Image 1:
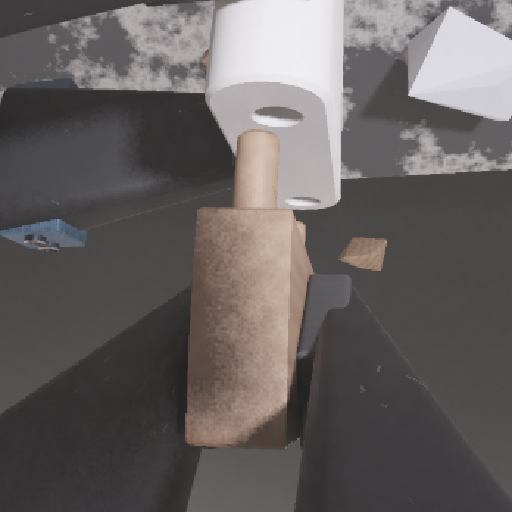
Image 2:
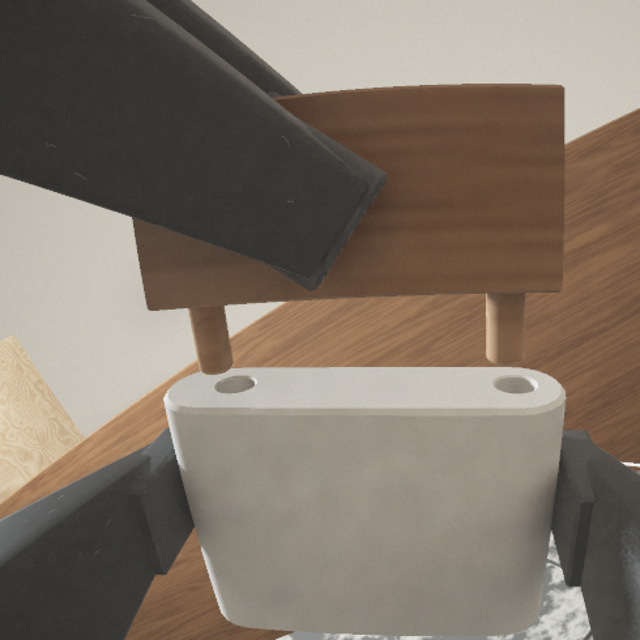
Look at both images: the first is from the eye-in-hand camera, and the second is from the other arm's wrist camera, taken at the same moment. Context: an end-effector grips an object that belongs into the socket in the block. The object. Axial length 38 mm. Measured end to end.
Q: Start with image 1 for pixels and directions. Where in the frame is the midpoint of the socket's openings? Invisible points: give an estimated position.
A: [292, 167]
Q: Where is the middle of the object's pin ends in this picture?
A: [278, 187]
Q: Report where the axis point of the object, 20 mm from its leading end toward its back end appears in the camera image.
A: [272, 313]
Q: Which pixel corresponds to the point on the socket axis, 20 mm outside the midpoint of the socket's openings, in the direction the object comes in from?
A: [288, 289]
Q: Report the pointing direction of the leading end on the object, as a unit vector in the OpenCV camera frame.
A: [0.01, -0.96, 0.27]
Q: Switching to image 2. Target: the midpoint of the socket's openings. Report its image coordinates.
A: [371, 383]
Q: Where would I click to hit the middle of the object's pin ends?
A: [355, 364]
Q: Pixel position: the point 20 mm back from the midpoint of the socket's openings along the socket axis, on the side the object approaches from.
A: [365, 253]
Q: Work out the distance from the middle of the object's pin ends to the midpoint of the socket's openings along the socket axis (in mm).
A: 4
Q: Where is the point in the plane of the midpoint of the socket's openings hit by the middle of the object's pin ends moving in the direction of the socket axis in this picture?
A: [357, 389]
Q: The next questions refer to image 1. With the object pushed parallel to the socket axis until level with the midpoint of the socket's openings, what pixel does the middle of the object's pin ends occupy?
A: [279, 163]
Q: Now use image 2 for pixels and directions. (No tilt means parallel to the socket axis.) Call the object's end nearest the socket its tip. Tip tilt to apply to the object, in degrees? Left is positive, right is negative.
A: +2°
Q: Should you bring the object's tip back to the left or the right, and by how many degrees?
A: The left, 2°
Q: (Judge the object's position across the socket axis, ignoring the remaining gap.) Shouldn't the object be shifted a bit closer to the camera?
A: No
